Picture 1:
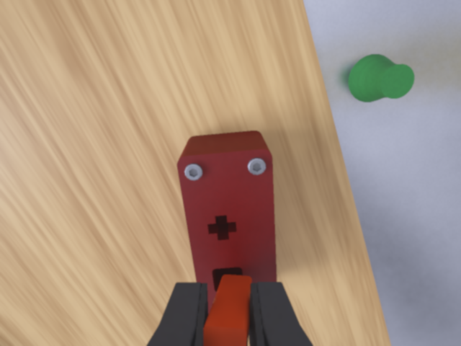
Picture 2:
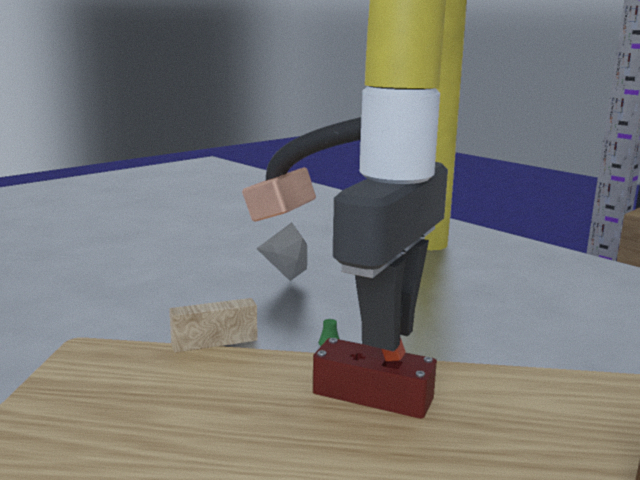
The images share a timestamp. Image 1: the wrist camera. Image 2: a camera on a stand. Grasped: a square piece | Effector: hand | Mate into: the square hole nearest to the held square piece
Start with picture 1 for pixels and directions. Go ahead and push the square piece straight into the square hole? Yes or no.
No. Swing the square piece's tail end 7° to the right and 20° away from the viewer, pivoting on its tip. Turn it 5° anticlockwise, as seen from its tail end. Move the square piece 3 mm to the left and 1 mm toward the viewer. Then push it straight in.
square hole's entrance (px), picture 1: [228, 280]
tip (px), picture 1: [236, 289]
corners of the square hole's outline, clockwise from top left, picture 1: [211, 269], [242, 266], [244, 290], [214, 292]
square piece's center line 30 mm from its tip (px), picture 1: [227, 335]
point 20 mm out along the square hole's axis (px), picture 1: [228, 322]
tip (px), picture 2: [395, 356]
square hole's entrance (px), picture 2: [392, 363]
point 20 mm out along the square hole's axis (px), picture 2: [393, 336]
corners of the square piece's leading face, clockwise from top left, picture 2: [391, 352], [406, 350], [400, 360], [384, 361]
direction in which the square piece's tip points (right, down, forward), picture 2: [0.34, 0.91, 0.25]
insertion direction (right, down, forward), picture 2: [-0.02, 0.95, 0.31]
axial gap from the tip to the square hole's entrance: 4 mm
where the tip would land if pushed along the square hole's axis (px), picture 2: [395, 362]
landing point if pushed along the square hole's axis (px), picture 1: [236, 281]
